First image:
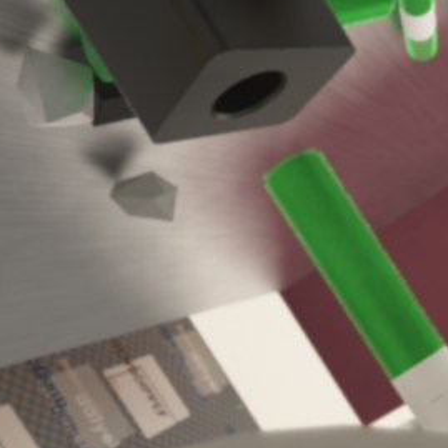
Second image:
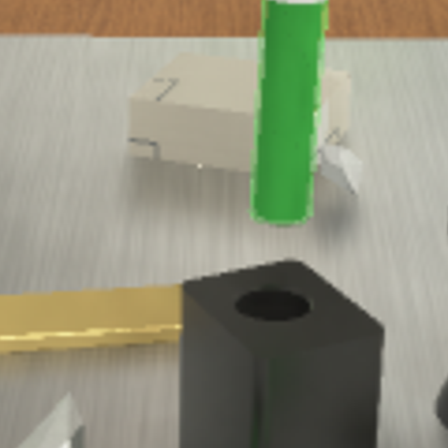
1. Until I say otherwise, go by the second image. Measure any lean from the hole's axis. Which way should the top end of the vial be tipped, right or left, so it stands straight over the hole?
It should be tipped left.
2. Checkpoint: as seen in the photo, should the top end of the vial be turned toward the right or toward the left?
left
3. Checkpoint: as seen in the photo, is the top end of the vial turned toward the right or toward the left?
right
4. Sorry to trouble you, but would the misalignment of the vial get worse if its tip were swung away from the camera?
No
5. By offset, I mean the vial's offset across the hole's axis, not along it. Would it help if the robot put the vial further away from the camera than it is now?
No
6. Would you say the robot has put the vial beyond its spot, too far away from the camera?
Yes
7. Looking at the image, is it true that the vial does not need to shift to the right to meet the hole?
Yes
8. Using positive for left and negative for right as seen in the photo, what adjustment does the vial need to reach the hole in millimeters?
+0.9 mm
